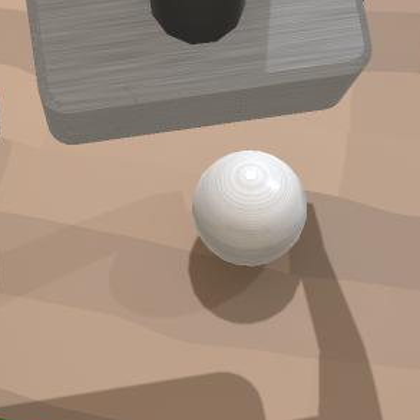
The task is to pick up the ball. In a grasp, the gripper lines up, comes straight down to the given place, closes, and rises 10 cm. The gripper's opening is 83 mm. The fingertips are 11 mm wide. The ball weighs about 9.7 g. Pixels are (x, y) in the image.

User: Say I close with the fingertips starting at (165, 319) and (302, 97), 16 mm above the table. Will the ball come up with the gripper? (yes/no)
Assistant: yes
